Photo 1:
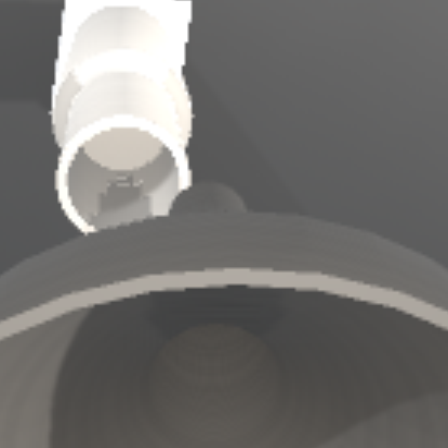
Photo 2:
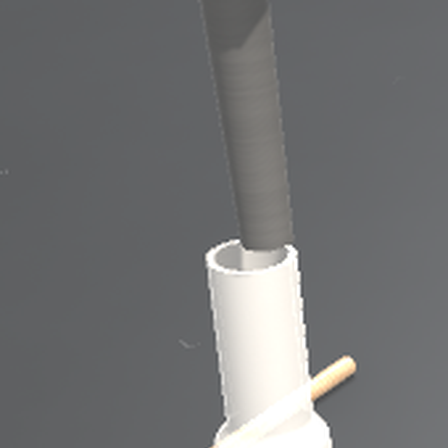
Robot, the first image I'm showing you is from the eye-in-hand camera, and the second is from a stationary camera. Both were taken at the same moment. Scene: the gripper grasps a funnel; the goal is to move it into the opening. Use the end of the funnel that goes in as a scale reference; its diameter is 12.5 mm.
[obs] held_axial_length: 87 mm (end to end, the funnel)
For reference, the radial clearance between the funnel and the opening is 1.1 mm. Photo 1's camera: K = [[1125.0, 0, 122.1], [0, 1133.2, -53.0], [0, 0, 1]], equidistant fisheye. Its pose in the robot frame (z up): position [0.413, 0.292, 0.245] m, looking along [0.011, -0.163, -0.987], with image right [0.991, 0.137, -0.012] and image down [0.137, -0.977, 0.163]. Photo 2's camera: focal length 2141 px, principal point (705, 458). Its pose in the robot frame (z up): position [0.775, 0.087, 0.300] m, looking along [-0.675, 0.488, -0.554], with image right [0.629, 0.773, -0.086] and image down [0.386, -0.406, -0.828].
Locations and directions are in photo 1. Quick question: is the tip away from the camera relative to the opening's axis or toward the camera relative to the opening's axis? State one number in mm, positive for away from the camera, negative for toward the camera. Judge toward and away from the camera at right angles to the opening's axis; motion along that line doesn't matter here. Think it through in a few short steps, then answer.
Photo 1: tip at (207, 220), opening at (123, 181)
Photo 2: tip at (267, 242), opening at (251, 255)
Let g be the gap along the axis, d the offset away from photo 1's camera, and s the offset to the right in photo 1
s ≈ 9.9 mm
In photo 1 it looks 5.0 mm out along the axis: 0.26 g + 0.96 d - 0.13 s = 5.0
In photo 2 it looks 2.3 mm out along the axis: 0.92 g - 0.27 d - 0.3 s = 2.3
Solving: g = 7.1 mm, d = 4.6 mm
Answer: 4.6
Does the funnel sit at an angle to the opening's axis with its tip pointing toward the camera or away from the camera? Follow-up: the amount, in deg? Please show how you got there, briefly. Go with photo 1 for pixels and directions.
If it were straight, the funnel would be seen about 17° from end-on
It's seen about 16° from end-on
Its tail end leans 17 - 16 = 1° toward the camera, so its tip points away from the camera
Answer: Away, 1°
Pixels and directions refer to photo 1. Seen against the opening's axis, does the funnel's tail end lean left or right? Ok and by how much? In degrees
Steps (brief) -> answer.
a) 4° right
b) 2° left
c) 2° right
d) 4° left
Tip at (207, 220)
50 mm back along its center line: (214, 385)
If it were straight, that would be at (253, 391)
The difference has a component of 37.5 px left
At about 12.13 px/mm, that's 37.5 / 12.13 = 3.1 mm
Its tail end leans asin(3.1 / 50) = 4° that way, so its tip points right
Answer: d
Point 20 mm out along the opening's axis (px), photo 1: (124, 227)
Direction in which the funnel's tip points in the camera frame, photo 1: [0.06, -0.04, 1.00]
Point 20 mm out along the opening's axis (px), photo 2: (240, 160)
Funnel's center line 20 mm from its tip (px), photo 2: (253, 141)
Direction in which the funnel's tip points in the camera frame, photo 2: [0.04, 0.89, 0.45]
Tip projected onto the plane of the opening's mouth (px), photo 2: (271, 275)
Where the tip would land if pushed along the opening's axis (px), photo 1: (203, 204)
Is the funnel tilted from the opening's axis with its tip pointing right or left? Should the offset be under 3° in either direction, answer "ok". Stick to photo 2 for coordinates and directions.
ok
